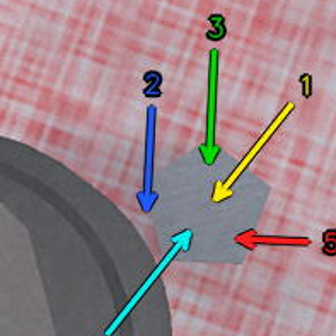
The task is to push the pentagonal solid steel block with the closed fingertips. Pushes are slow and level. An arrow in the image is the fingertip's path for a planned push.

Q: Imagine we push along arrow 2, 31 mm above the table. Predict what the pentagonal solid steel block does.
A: It slides, and turns counterclockwise by about 40° (seen from above).
